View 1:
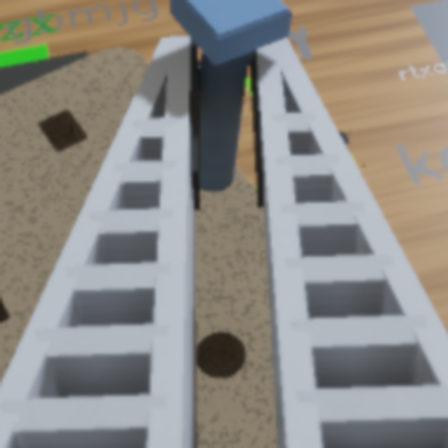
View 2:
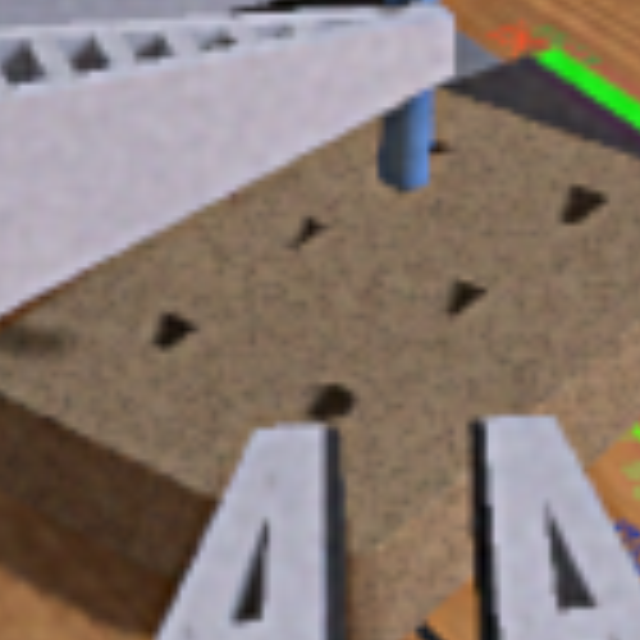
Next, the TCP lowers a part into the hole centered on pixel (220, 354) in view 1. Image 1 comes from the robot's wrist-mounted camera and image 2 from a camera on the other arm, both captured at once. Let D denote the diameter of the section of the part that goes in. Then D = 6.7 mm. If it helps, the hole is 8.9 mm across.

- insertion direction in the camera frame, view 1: [0.04, 0.69, 0.72]
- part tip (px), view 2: (403, 179)

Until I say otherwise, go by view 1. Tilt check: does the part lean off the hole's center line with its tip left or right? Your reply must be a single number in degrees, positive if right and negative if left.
-6.3

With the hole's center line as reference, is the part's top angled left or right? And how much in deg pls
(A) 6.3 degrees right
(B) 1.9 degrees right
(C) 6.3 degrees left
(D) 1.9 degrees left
A
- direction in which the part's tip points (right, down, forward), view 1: [-0.07, 0.70, 0.72]
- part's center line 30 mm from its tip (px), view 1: (227, 37)
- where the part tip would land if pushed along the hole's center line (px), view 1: (220, 293)
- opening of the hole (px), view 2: (324, 401)
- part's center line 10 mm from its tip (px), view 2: (405, 116)
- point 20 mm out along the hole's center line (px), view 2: (319, 282)

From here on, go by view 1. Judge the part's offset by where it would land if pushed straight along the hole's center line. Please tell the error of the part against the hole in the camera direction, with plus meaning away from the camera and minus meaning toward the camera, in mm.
+12 mm
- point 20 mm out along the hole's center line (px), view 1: (215, 291)
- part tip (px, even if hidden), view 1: (212, 179)
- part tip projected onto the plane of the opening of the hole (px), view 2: (406, 381)
